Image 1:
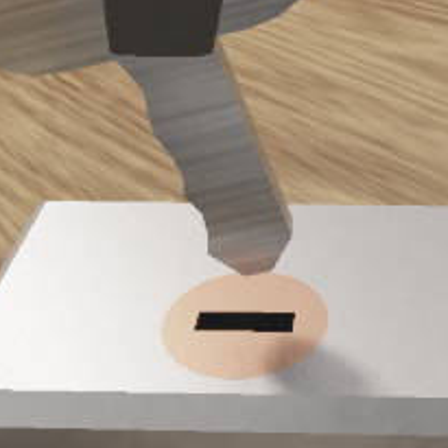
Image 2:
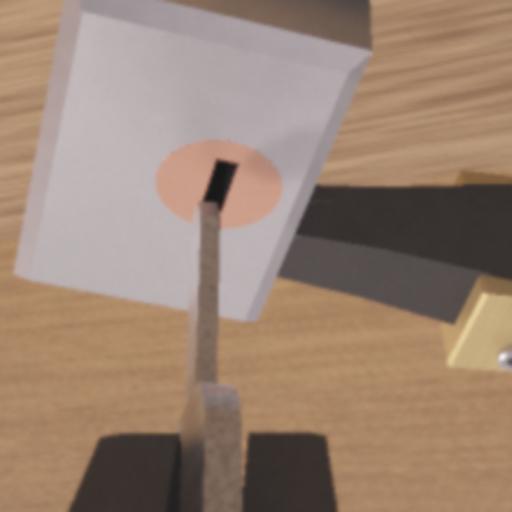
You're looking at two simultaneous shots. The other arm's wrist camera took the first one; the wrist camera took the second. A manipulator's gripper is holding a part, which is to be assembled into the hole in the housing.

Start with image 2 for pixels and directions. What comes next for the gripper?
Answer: Tilt the part's rear end 4 deg to the left and 14 deg toward the viewer, pivoting on its tip. Turn it 3 deg clockwise, as seen from its rear end. Move the part 1 mm to the right and 2 mm away from the viewer. Then push it straight in.
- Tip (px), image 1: (259,265)
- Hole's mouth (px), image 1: (245,321)
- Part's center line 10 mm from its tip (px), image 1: (216,169)
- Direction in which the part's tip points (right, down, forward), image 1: [0.25, 0.77, 0.58]
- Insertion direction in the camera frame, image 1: [0.01, 0.86, 0.52]
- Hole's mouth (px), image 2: (219,185)
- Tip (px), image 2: (205,207)
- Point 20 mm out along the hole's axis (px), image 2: (203,339)
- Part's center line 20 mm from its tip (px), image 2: (199,397)
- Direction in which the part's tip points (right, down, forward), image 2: [-0.03, -0.85, 0.52]
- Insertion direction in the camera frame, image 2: [0.01, -0.69, 0.73]
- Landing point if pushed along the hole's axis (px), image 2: (209,174)
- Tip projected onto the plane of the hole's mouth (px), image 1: (263,311)
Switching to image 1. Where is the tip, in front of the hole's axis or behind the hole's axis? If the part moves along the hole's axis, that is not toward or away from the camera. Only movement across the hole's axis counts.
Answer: Behind
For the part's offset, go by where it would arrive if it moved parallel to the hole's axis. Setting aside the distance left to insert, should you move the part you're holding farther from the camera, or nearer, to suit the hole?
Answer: Nearer
